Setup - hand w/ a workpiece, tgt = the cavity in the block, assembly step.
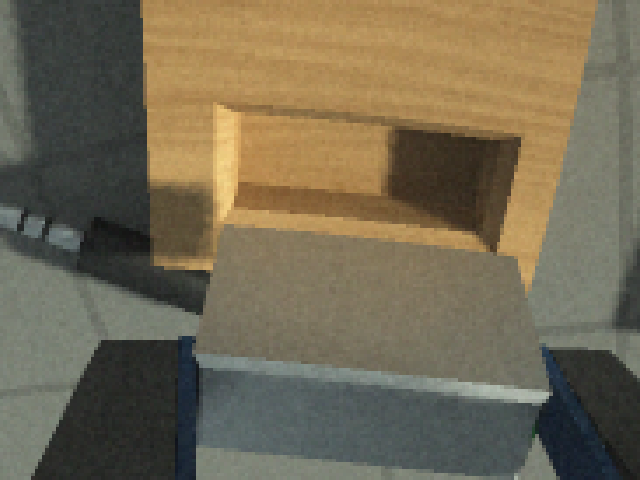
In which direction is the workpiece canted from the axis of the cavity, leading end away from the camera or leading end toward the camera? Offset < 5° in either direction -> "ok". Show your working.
If it were straight, the workpiece would be seen about 34° from end-on
It's seen about 34° from end-on
Its tail end leans 34 - 34 = 0°
Answer: ok

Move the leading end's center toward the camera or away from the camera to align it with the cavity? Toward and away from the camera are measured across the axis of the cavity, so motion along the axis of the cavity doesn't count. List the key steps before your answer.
Leading end at (365, 278), cavity at (363, 180)
Gap along the axis ≈ 19.2 mm
Pushed straight in, it lands at (362, 189)
Its miss has a component of 8.6 px away from the camera
Scale that way ≈ 7.42 px/mm
Offset = 8.6 / 7.42 = 1.2 mm
Answer: toward
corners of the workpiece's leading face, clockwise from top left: (231, 227), (505, 257), (487, 328), (229, 300)
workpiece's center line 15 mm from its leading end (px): (366, 374)
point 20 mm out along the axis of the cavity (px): (366, 272)
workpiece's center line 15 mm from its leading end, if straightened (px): (366, 374)
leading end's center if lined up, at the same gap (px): (366, 268)
